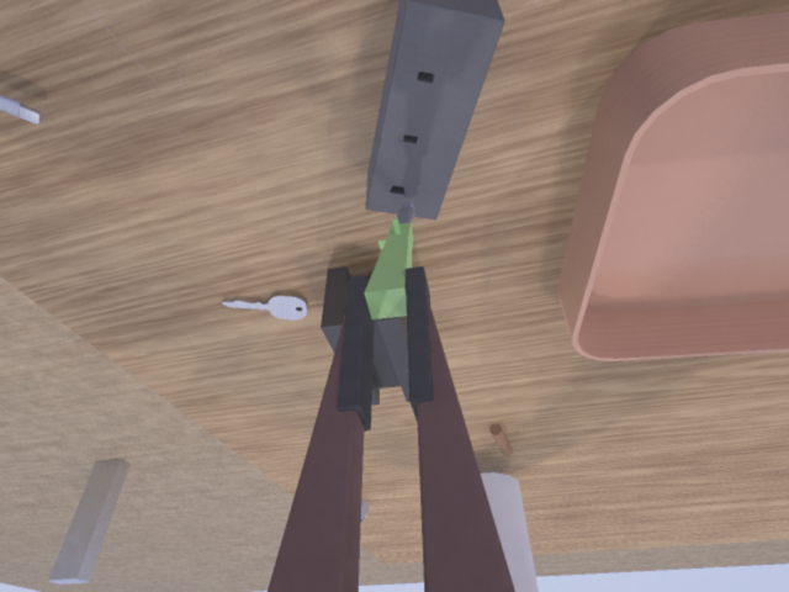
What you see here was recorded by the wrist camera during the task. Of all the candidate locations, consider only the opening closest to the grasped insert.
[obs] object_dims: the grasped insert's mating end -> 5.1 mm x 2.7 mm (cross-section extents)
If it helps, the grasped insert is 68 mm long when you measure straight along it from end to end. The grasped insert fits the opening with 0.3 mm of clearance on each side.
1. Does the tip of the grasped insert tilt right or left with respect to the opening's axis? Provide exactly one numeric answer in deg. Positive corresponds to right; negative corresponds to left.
5
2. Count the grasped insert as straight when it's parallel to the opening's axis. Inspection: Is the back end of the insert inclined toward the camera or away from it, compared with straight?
The back end is inclined 18° toward the camera.
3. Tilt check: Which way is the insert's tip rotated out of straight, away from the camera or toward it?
The tip is rotated 18° away from the camera.
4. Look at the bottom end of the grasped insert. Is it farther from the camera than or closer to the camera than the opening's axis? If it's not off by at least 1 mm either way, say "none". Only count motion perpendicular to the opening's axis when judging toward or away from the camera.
Farther
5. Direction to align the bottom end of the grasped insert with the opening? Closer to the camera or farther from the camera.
Closer
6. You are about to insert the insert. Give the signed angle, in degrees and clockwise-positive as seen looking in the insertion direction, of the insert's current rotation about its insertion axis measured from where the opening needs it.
-23°
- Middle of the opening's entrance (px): (397,190)
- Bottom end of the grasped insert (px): (407,205)
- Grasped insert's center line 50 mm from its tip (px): (394,270)
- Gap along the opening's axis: 4 mm
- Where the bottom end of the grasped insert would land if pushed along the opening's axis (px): (407,199)
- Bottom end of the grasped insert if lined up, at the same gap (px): (397,196)
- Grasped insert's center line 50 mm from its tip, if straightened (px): (410,308)
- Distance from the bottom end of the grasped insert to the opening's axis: 6 mm
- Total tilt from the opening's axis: 19 degrees
